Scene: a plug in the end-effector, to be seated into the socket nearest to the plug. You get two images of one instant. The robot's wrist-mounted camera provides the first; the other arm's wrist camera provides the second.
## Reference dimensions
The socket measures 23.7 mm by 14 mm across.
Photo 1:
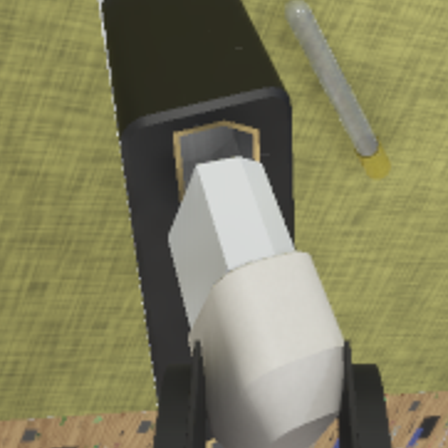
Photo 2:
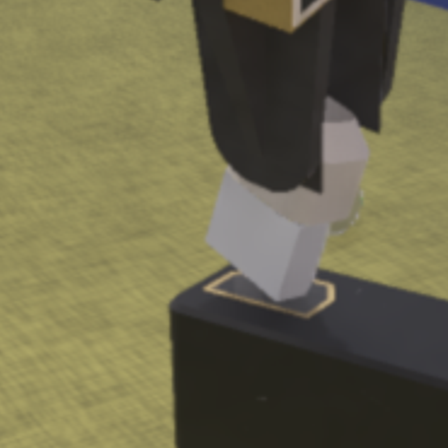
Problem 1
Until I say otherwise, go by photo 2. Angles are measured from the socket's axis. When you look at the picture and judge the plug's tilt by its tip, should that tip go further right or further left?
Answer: The tip should go further right.

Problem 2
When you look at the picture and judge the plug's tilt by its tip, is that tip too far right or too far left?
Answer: The tip is too far left.

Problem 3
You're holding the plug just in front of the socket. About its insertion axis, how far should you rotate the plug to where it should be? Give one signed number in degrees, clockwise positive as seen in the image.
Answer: -14°

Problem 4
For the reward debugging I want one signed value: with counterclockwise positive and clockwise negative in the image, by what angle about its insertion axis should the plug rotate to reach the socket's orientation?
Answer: 14°

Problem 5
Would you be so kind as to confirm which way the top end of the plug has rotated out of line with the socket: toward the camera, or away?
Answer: Toward

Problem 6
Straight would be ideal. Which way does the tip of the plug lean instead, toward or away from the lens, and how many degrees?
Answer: Away from the lens, 6°

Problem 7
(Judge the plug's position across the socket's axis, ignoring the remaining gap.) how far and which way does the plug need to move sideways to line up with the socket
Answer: 2.5 mm right

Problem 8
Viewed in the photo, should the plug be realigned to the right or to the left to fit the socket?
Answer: Right
